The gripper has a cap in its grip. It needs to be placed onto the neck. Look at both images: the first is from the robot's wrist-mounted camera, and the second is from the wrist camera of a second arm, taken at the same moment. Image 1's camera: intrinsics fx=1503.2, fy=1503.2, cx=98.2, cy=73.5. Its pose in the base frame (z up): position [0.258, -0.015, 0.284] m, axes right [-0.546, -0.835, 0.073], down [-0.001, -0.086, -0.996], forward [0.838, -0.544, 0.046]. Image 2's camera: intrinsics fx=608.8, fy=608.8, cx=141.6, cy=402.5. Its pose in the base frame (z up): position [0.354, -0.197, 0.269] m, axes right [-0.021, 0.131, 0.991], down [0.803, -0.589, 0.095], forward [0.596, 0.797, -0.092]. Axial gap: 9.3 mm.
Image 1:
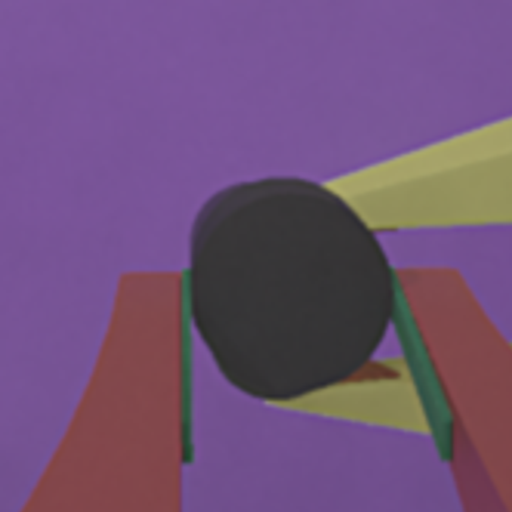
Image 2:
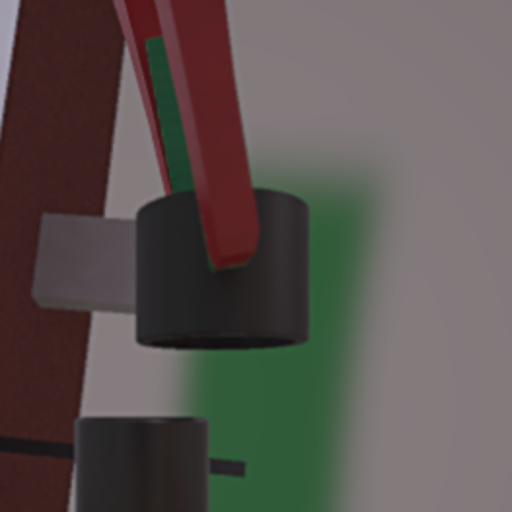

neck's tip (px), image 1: [276, 334]
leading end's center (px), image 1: [282, 267]
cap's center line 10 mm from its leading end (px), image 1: [288, 283]
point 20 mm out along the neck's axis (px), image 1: [286, 374]
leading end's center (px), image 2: [220, 343]
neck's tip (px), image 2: [142, 417]
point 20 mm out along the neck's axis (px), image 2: [142, 258]
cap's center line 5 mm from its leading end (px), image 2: [220, 303]
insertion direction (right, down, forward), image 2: [0.00, 1.00, 0.00]
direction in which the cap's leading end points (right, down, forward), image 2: [0.00, 1.00, 0.00]
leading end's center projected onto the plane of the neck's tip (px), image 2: [220, 417]
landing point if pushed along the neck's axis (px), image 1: [278, 254]
